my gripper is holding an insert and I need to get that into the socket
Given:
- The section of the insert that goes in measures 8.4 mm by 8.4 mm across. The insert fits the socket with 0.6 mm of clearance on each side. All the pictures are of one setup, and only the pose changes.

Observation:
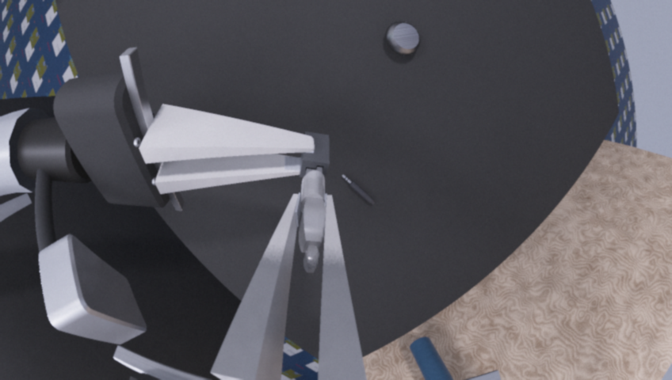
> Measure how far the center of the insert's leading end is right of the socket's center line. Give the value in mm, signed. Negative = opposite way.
-0.2

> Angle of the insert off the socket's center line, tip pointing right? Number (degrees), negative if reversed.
+0.1

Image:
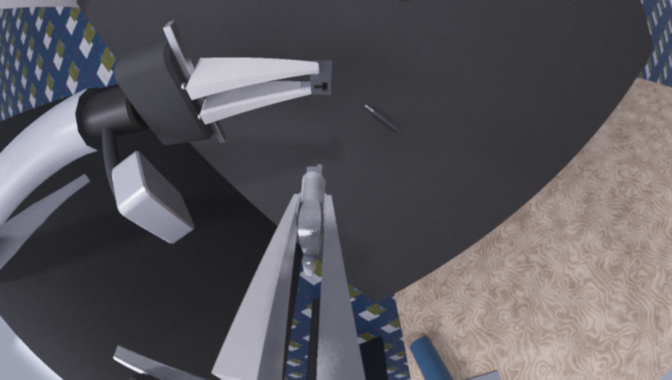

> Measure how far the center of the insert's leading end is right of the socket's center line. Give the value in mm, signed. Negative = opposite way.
0.0

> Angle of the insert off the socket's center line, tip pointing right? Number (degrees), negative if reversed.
0.0
